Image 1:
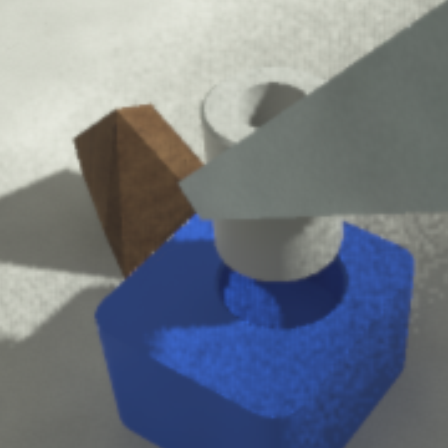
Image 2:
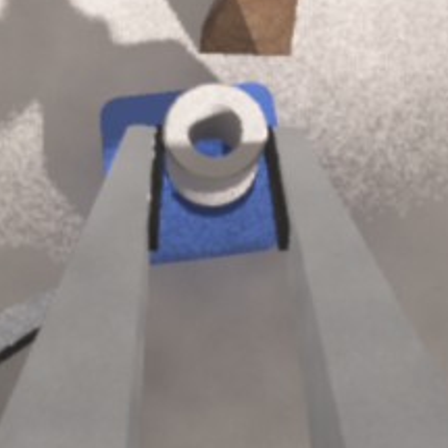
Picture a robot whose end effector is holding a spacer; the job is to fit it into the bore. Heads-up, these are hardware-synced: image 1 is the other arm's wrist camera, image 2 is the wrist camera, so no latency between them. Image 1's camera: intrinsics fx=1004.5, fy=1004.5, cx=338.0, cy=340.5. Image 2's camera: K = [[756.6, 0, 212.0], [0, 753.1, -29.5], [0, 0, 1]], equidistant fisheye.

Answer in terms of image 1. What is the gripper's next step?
It's lined up and straight, so slide it straight in.
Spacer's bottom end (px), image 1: [278, 236]
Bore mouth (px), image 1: [281, 279]
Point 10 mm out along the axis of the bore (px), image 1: [280, 242]
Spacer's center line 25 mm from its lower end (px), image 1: [273, 126]
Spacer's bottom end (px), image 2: [211, 161]
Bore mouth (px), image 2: [210, 172]
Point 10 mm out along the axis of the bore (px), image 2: [211, 164]
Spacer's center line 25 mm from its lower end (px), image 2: [214, 135]
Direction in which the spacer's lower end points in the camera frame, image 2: [-0.03, 0.48, 0.88]
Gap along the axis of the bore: 11.3 mm
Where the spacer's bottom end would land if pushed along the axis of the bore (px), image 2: [210, 171]
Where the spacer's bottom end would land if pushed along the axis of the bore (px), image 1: [280, 278]
